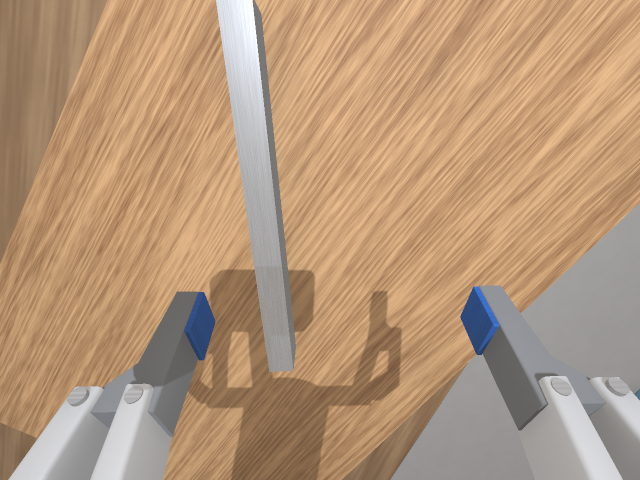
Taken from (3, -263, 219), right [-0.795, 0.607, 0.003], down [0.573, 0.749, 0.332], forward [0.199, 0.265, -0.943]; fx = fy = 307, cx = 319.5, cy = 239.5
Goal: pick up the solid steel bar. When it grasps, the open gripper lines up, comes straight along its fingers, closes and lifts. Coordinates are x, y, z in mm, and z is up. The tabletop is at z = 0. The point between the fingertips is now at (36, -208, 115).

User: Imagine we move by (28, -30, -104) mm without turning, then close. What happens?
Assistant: It's held firmly, and lifts cleanly.
